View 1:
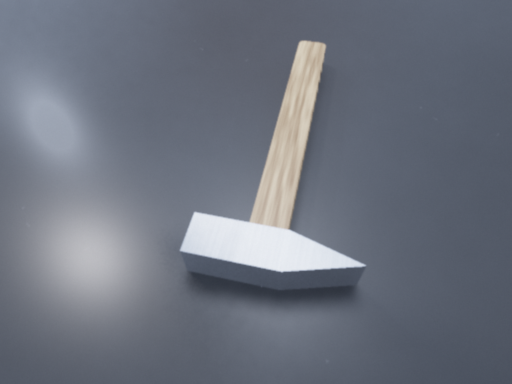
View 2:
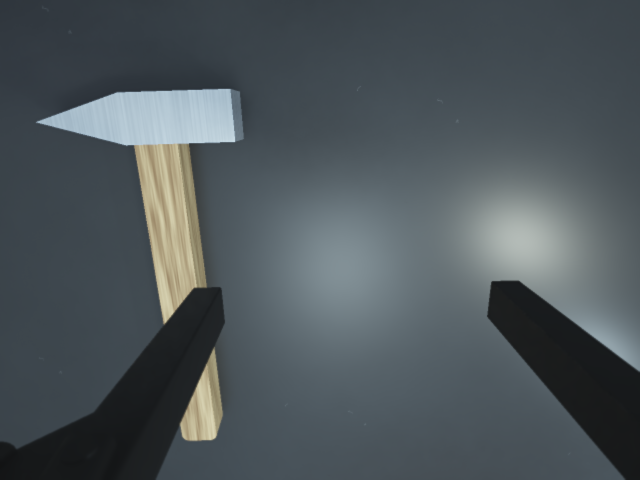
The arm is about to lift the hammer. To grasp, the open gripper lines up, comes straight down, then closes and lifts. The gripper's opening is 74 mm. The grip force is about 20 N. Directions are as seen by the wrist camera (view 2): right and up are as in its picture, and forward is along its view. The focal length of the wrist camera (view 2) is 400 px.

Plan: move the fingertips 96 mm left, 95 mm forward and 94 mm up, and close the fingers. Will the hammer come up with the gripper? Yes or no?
No

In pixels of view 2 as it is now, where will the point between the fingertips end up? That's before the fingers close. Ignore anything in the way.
[153, 92]

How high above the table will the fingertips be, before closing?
10 mm

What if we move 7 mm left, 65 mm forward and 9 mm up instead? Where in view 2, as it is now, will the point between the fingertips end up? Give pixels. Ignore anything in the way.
[326, 260]

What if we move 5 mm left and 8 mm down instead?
[338, 330]

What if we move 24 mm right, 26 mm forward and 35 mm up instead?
[418, 188]

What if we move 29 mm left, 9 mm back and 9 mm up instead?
[245, 274]

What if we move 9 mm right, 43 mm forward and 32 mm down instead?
[368, 368]

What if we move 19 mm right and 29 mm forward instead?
[403, 289]

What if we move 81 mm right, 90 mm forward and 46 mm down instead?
[500, 366]

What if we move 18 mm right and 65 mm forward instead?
[384, 279]
